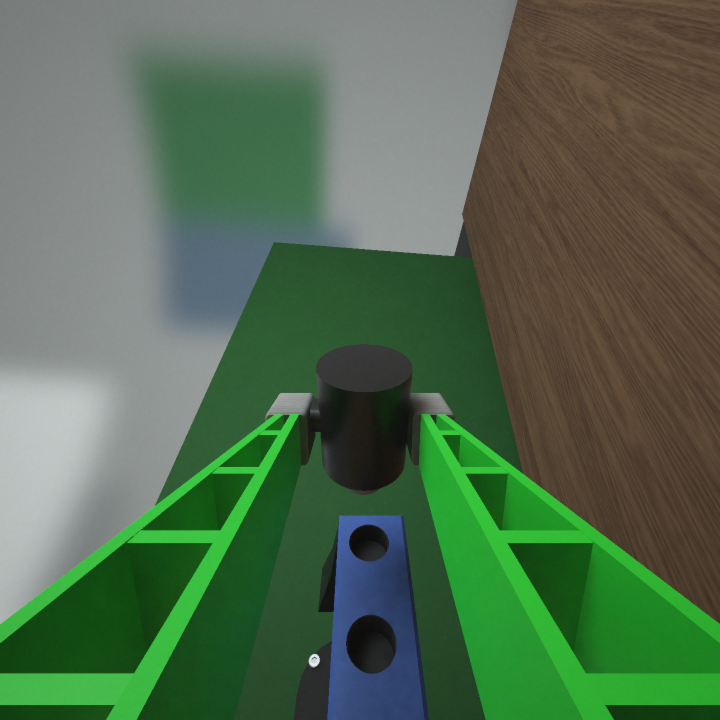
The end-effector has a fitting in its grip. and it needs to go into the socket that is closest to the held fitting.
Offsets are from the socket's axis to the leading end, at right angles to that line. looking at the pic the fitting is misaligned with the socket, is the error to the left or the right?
to the left
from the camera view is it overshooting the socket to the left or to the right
to the left
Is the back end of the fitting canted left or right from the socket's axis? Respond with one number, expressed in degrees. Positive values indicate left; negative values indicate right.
0
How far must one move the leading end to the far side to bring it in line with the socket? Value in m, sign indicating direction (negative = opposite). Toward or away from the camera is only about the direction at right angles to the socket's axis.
-0.0002
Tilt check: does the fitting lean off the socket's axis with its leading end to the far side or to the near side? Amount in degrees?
0 degrees
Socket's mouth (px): (368, 542)
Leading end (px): (363, 479)
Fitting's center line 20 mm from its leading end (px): (363, 425)
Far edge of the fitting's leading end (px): (363, 465)
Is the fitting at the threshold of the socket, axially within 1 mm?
No
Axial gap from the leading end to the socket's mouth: 0.0289 m
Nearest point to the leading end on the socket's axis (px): (370, 479)
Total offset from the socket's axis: 0.0020 m
